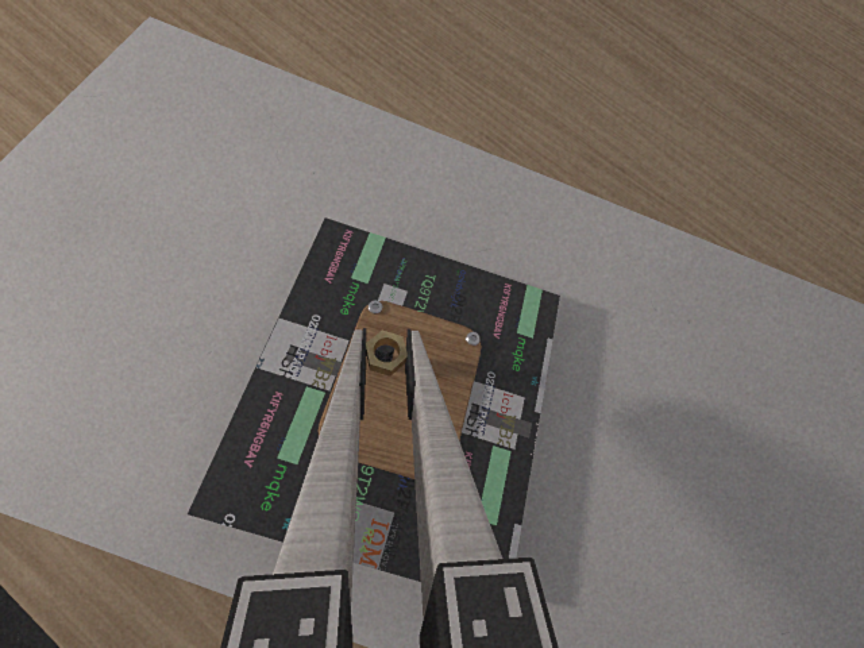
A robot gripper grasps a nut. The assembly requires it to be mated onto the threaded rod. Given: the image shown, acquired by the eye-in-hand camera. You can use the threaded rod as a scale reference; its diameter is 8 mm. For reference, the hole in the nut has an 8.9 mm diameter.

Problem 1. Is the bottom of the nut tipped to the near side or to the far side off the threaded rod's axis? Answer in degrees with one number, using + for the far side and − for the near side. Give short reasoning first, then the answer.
If it were straight, the nut would be seen about 15° from end-on
It's seen about 20° from end-on
Its tail end leans 20 - 15 = 5° to the far side, so its bottom points to the near side
So: -5
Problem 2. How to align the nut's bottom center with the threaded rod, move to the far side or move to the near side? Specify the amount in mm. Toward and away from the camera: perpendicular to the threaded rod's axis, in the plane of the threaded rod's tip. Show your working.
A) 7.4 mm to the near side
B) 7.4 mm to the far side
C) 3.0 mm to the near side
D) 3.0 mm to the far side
Bottom at (385, 356), threaded rod at (385, 343)
Gap along the axis ≈ 9.0 mm
Pushed straight on, it lands at (384, 362)
Its miss has a component of 19.2 px to the near side
Scale that way ≈ 2.59 px/mm
Offset = 19.2 / 2.59 = 7.4 mm
So: B
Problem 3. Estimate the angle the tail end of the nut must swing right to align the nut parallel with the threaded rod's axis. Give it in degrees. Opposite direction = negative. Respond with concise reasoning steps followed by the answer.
Bottom at (385, 356)
10 mm back along its center line: (387, 346)
If it were straight, that would be at (387, 349)
The difference has a component of 0.8 px left
At about 3.07 px/mm, that's 0.8 / 3.07 = 0.3 mm
Its tail end leans asin(0.3 / 10) = 2° that way, so its bottom points right
So: 2
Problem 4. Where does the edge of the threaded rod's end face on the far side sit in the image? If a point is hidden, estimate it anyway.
(387, 334)
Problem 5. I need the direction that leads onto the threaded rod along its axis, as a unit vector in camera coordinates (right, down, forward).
[-0.16, 0.34, 0.93]
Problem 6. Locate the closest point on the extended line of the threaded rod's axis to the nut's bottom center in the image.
(387, 336)
